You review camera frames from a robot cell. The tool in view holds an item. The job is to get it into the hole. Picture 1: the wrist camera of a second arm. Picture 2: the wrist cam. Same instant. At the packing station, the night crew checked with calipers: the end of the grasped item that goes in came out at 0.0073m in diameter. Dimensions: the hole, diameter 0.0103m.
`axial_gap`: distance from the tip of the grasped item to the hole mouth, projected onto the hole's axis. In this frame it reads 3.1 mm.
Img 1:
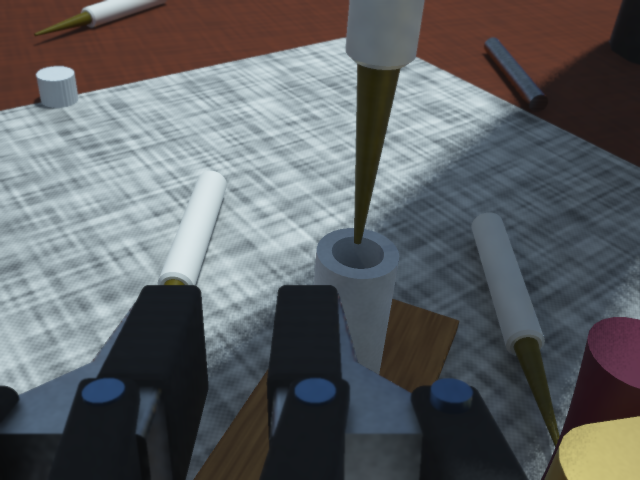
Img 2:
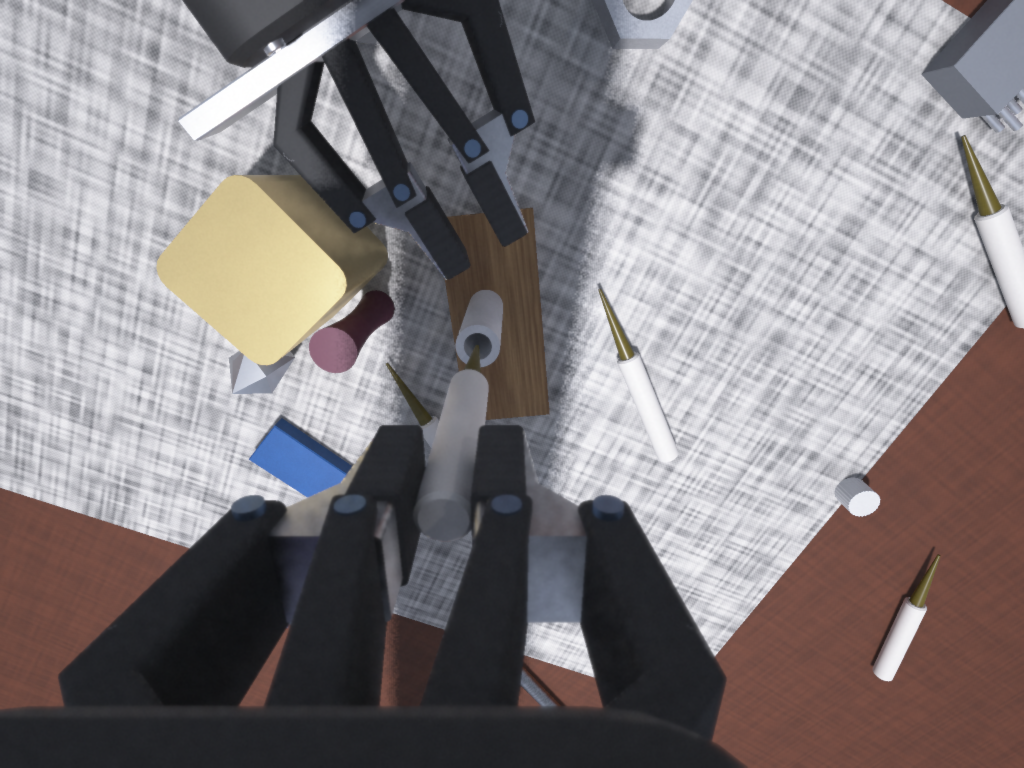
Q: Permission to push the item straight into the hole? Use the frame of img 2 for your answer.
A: Yes. It's lined up and straight, so slide it straight in.
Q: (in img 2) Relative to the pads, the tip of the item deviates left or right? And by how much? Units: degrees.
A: 0.0 deg
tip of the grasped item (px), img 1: (357, 242)
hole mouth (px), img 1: (357, 252)
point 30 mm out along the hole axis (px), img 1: (375, 112)
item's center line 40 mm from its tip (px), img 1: (382, 38)
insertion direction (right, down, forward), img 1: [-0.07, 0.80, 0.60]
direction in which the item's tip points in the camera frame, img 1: [-0.07, 0.80, 0.59]
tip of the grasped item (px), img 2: (477, 346)
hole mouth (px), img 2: (477, 346)
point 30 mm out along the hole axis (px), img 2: (471, 376)
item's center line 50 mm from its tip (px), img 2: (465, 405)
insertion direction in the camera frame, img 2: [0.01, -0.39, 0.92]
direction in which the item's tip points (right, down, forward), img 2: [0.00, -0.40, 0.92]
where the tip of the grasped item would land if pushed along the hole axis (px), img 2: (477, 344)
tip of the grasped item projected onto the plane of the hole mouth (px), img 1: (355, 254)
